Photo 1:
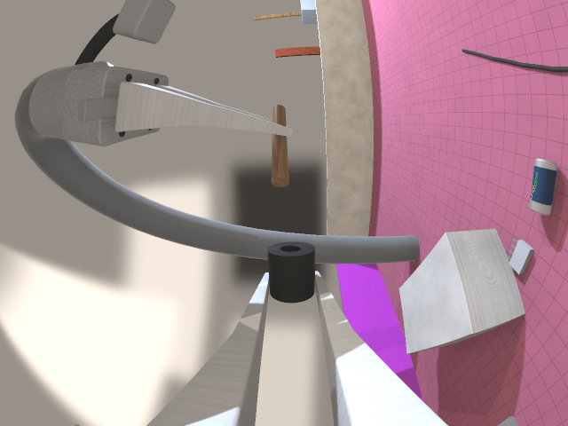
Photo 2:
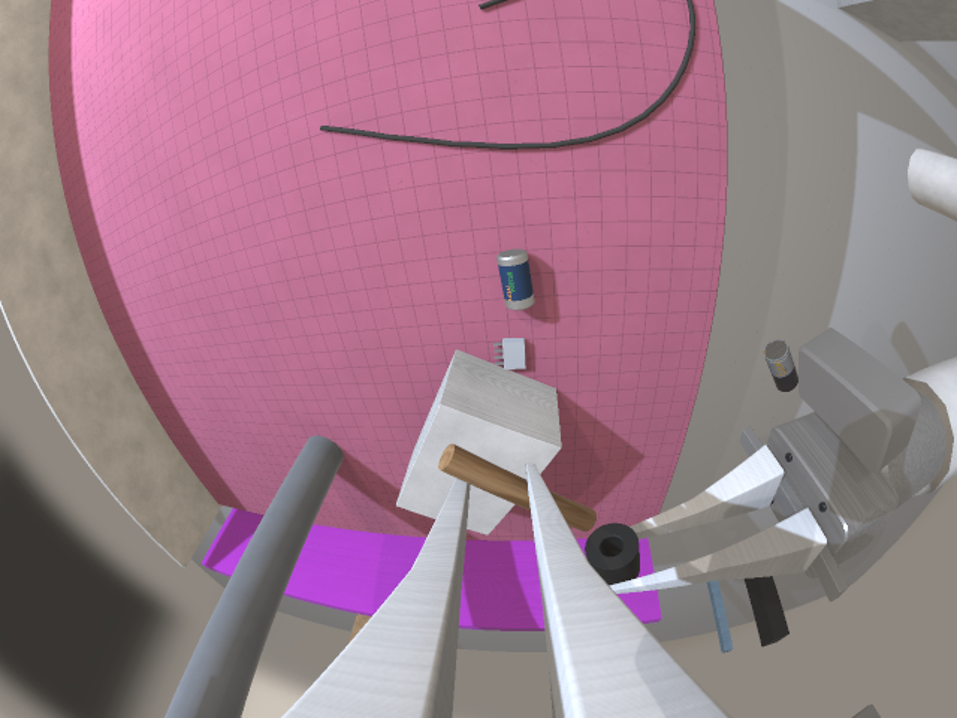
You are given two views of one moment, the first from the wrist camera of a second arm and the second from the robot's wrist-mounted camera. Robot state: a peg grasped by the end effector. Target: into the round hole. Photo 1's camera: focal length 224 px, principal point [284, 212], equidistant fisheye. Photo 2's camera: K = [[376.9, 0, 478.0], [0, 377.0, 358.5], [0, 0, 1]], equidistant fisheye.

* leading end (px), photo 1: [280, 182]
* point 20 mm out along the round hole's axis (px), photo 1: [290, 207]
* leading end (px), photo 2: [587, 520]

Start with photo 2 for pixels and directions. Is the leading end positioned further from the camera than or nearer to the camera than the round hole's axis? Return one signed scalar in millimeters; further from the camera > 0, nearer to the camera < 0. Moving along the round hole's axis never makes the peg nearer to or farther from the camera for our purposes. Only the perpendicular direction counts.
-4.4

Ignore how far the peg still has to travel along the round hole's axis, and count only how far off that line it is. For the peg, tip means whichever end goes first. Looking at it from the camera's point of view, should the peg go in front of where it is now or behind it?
behind
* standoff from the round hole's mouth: 31.5 mm
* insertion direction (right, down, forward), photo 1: [0.03, 0.99, 0.15]
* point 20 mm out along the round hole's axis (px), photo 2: [607, 521]
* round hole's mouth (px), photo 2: [611, 545]
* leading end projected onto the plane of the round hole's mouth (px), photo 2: [597, 558]
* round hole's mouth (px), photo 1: [291, 248]

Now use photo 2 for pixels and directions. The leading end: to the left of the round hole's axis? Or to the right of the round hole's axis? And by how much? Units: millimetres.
left, 6.8 mm

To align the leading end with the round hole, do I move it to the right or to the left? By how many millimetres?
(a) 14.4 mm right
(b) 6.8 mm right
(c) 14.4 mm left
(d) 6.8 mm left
b
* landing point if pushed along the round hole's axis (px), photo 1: [282, 244]
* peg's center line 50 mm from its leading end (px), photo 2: [469, 468]

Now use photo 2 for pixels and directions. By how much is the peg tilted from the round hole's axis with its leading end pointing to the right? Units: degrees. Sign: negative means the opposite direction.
34

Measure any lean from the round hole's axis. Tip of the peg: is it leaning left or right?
Right.
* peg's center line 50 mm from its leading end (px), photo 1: [279, 117]
